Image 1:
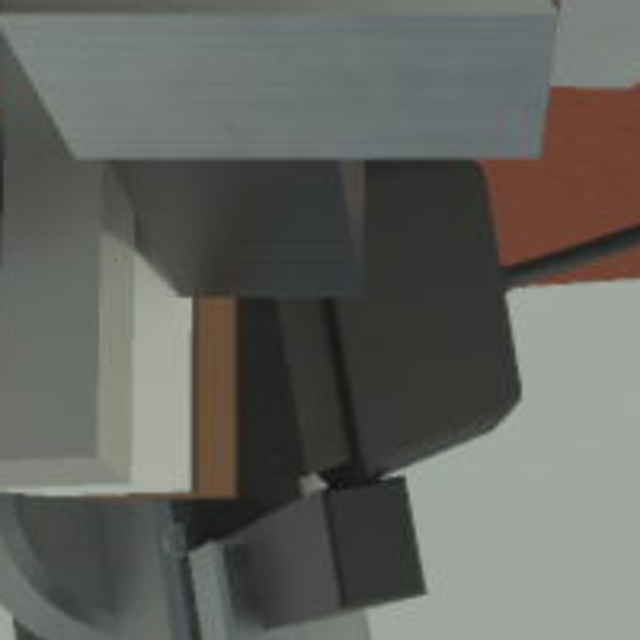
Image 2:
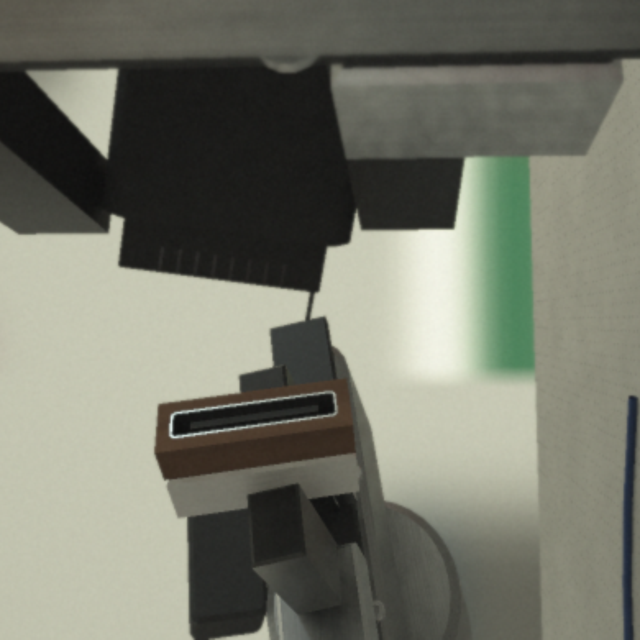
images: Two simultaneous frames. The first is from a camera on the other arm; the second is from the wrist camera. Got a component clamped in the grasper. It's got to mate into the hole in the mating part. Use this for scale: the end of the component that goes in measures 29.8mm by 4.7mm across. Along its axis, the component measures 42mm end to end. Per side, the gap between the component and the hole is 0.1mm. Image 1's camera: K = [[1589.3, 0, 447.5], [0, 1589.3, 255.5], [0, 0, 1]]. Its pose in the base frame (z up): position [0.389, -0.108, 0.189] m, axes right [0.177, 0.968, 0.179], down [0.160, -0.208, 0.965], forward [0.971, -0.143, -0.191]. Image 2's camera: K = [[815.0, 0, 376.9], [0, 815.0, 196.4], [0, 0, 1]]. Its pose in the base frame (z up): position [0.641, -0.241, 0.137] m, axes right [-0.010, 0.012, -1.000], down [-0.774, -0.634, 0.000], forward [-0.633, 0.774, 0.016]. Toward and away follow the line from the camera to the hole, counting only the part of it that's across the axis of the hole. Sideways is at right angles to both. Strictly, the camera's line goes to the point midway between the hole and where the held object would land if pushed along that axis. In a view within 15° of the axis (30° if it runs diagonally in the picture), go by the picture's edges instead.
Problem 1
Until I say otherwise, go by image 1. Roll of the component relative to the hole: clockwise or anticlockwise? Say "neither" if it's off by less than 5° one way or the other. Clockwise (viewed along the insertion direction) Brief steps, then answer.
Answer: Across its leading end, its midline runs from [242, 208] to [290, 478]
Matched to the hole, that would run from [246, 207] to [286, 478]
So it's rolled about 2° clockwise
Answer: neither
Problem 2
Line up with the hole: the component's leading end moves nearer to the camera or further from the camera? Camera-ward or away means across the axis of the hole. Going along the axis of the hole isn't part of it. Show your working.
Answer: Image 1: leading end at [266, 344], hole at [173, 281]
Image 2: leading end at [221, 276], hole at [254, 414]
Let g be the gap along the axis, d the offset away from image 1's camera, and s the offset downward in image 1
s ≈ 1.6 mm
In image 1 it looks 12.0 mm out along the axis: 0.38 g - 0.92 d + 0.01 s = 12.0
In image 2 it looks 20.9 mm out along the axis: 0.6 g - 0.76 d - 0.25 s = 20.9
Solving: g = 39.8 mm, d = 3.4 mm
Answer: nearer
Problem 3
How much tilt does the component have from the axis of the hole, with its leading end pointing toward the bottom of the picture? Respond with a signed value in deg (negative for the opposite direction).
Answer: 26
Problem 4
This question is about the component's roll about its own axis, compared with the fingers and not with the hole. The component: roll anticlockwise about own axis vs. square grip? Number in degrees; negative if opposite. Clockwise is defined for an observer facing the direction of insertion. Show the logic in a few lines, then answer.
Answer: Across its leading end, its midline runs from [242, 208] to [290, 478]
Square in the fingers, that would run from [225, 213] to [308, 475]
So it's rolled about 10° anticlockwise
Answer: 10
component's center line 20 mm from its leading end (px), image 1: [377, 313]
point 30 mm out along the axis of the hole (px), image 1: [276, 332]
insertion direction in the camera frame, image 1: [-0.18, -0.19, -0.97]
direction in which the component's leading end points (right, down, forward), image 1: [-0.57, 0.14, -0.81]
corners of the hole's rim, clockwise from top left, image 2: [173, 414], [333, 392], [335, 413], [171, 436]
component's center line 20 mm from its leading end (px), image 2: [240, 146]
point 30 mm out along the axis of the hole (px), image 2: [229, 302]
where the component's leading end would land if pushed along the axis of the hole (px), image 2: [256, 432]
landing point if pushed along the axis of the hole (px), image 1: [127, 281]
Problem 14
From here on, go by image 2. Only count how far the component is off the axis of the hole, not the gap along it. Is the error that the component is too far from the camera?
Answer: No
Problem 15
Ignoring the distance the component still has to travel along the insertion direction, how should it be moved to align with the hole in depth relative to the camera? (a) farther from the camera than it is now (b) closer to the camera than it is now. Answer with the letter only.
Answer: a
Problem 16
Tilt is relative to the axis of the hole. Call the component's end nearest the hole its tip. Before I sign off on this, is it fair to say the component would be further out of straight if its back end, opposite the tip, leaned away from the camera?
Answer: Yes
